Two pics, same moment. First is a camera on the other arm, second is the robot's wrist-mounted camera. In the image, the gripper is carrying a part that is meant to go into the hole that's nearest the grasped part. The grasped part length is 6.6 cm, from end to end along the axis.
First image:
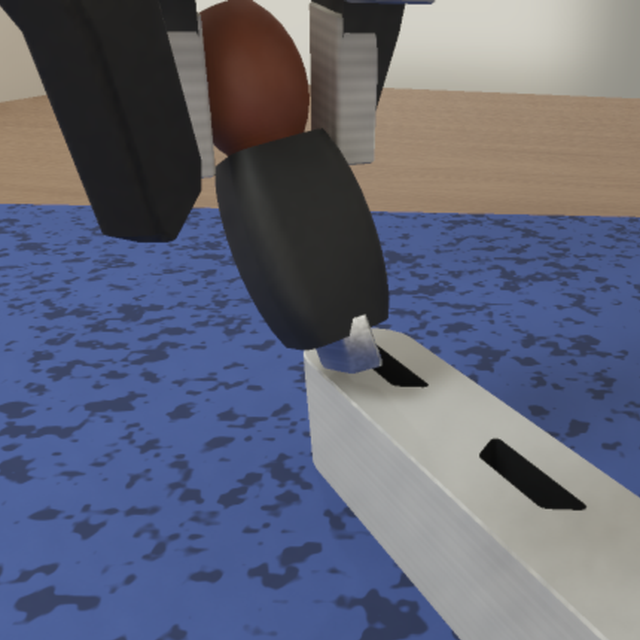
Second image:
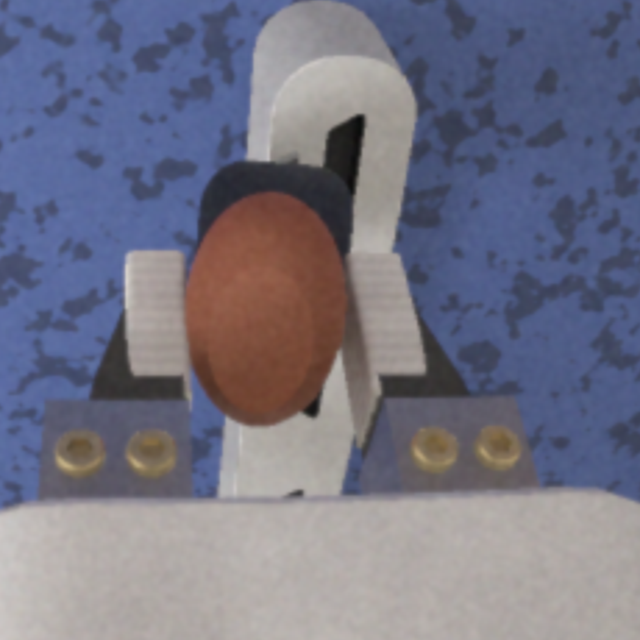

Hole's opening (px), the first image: (387, 366)
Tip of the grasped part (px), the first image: (348, 366)
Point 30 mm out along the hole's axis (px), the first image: (383, 231)
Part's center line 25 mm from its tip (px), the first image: (304, 247)
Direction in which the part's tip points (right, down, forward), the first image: [0.29, 0.90, 0.34]
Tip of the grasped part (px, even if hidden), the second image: (279, 212)
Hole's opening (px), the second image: (340, 174)
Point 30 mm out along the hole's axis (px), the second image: (371, 268)
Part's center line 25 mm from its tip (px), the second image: (274, 248)
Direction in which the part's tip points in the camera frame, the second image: [0.17, -0.36, 0.92]
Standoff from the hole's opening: 5.0 mm
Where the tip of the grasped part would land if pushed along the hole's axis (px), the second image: (276, 198)
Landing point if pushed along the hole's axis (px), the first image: (349, 387)
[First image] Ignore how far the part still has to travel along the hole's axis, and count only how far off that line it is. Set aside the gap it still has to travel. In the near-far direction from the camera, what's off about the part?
It's too near the camera.
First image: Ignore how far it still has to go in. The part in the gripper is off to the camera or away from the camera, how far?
To the camera, 10.0 mm.
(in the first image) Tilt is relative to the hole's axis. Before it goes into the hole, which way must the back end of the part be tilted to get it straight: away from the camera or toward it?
The back end must be tilted 13° toward the camera.
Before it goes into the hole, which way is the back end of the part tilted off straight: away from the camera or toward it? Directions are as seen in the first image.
The back end is tilted 13° away from the camera.
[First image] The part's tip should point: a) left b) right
a
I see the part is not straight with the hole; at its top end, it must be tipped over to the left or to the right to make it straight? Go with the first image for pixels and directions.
It must be tipped to the right.
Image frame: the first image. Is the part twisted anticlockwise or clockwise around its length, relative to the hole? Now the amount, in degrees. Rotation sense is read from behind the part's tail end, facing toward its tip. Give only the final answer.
0°
